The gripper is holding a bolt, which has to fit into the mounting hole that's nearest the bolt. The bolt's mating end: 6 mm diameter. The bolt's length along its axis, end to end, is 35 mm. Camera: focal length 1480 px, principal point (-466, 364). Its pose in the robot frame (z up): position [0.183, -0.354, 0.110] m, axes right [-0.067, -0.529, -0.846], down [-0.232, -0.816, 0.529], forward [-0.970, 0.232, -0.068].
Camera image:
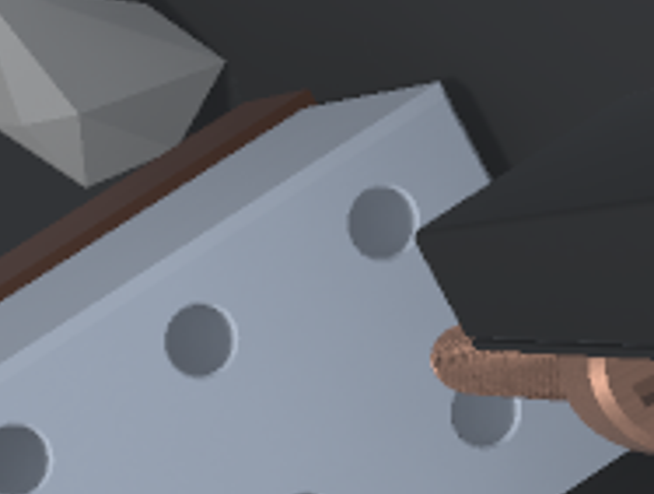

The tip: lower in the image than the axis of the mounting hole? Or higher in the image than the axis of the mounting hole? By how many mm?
0.2 mm lower
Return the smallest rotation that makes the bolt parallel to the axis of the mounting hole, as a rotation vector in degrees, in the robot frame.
[5, 15, -12]
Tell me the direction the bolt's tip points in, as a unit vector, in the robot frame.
[-0.96, 0.12, -0.26]
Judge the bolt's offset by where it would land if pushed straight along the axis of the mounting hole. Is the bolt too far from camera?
Yes
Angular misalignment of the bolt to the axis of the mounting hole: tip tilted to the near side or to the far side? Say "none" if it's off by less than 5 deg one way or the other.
far side
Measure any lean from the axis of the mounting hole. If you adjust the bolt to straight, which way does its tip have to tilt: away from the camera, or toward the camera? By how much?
Toward the camera, 19 degrees
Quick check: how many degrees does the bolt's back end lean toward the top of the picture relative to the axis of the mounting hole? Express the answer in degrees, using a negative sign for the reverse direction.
+1
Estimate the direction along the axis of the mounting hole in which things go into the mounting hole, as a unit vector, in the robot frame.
[-0.94, 0.33, 0.00]
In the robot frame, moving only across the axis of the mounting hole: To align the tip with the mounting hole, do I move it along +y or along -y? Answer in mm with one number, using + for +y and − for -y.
+1.6
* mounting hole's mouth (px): (201, 340)
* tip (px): (469, 358)
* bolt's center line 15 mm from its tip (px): (550, 359)
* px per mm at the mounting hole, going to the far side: 9.0
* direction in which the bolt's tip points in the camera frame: [0.23, -0.01, 0.97]
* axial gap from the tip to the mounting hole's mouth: 34.5 mm
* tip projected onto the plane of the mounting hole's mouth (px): (226, 343)
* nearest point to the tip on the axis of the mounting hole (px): (437, 354)
